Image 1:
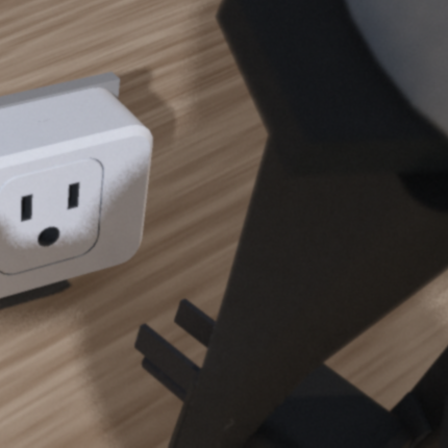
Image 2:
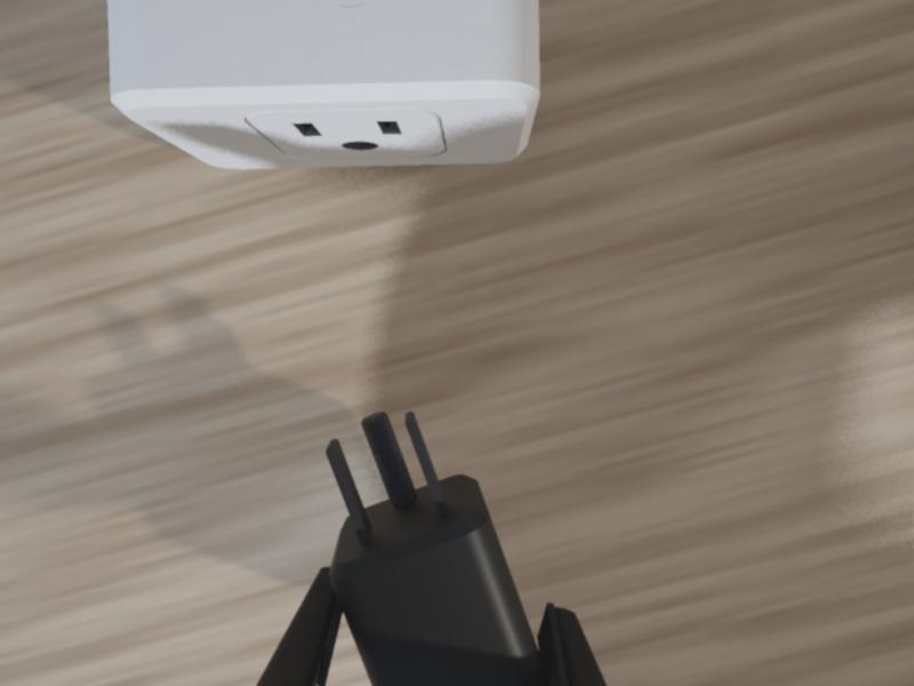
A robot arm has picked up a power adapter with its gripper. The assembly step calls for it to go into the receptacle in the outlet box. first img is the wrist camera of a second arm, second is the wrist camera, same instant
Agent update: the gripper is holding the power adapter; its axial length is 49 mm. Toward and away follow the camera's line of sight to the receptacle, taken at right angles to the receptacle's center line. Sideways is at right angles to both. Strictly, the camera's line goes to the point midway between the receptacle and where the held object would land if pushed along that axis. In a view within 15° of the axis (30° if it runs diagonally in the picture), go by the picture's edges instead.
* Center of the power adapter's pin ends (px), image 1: (153, 338)
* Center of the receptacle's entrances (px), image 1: (49, 218)
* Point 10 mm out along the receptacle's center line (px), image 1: (67, 242)
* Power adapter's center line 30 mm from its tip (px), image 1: (271, 435)
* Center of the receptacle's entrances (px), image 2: (354, 137)
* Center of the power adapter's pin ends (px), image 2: (371, 422)
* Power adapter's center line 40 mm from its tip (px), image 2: (453, 642)
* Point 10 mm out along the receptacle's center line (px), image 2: (355, 199)
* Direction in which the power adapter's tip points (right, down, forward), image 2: [-0.33, -0.94, -0.11]
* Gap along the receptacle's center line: 46.1 mm
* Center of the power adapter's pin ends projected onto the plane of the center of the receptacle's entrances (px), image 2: (365, 135)
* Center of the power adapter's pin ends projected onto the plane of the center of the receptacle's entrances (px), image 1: (56, 213)
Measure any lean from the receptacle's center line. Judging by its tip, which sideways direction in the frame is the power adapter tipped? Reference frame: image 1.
Left
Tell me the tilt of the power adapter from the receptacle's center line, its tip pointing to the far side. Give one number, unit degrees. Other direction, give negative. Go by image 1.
-14
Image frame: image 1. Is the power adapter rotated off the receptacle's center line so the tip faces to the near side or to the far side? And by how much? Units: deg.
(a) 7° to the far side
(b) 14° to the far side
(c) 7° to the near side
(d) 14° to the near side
d
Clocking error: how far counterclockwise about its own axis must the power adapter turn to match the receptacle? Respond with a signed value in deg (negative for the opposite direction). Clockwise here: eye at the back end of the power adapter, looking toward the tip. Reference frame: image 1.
+5
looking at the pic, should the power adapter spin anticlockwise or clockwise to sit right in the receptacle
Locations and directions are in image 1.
anticlockwise
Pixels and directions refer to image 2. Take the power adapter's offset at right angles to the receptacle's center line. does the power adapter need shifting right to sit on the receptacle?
no
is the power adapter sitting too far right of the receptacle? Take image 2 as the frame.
yes
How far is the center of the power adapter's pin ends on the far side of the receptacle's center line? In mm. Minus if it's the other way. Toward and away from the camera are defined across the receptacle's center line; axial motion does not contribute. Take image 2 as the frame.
-1.3
